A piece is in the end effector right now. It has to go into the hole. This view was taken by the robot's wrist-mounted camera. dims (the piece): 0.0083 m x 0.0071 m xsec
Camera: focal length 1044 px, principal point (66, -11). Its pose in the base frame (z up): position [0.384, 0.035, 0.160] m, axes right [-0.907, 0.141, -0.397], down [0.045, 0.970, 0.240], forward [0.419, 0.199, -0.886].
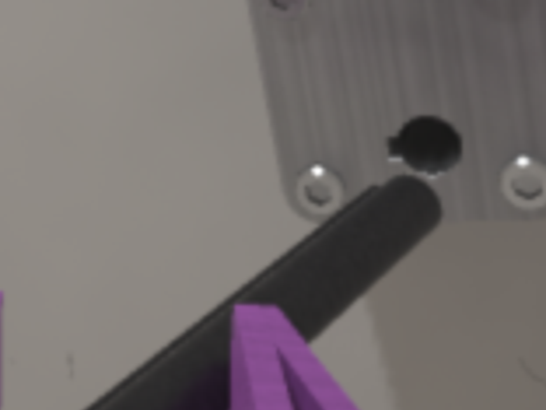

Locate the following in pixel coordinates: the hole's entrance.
(428, 145)
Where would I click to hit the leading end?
(411, 204)
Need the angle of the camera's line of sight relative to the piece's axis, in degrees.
36°
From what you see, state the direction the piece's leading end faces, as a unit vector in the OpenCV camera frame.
[0.68, -0.24, 0.69]
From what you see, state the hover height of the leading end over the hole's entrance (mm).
20.1 mm
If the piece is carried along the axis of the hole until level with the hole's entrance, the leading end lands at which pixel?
(427, 139)
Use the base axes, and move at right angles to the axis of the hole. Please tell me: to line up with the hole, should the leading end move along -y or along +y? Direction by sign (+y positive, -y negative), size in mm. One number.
0.9
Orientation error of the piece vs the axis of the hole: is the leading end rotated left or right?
Right
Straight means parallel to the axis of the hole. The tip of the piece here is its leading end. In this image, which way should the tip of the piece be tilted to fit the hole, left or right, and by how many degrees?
Left, 19 degrees
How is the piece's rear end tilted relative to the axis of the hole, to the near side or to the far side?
Far side
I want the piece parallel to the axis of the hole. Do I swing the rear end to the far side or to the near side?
Near side
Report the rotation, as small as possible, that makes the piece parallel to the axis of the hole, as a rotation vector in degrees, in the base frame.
[0, -20, 0]
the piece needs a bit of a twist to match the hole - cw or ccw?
ccw
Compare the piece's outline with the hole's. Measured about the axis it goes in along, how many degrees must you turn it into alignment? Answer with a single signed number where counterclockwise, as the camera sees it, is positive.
+14 degrees
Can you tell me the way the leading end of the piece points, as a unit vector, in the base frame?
[-0.34, 0.00, -0.94]
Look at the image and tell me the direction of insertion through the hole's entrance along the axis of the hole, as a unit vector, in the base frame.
[0.00, 0.00, -1.00]
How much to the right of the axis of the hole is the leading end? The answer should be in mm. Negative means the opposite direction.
-0.3
